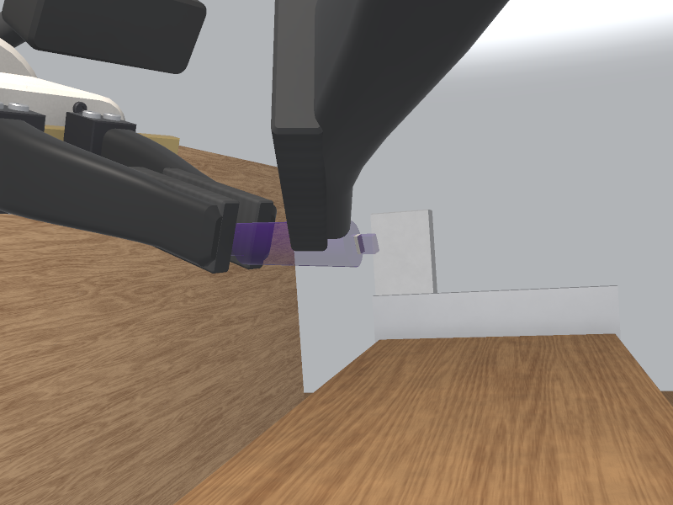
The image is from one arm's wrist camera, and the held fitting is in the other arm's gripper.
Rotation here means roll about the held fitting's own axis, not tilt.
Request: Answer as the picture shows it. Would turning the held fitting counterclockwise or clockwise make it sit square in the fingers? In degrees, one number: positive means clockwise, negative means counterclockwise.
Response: 17.7
